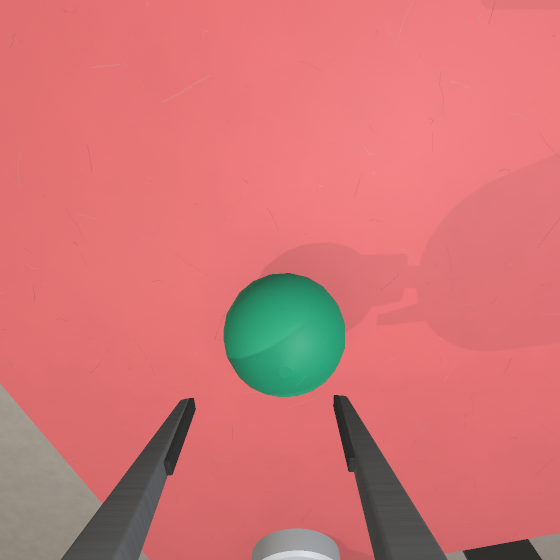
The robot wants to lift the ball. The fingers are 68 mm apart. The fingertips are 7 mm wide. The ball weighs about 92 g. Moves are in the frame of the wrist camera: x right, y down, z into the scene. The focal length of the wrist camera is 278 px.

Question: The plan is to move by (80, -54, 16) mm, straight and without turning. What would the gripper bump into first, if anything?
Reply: The ball

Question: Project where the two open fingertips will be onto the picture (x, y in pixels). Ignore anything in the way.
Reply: (349, 291) and (474, 288)
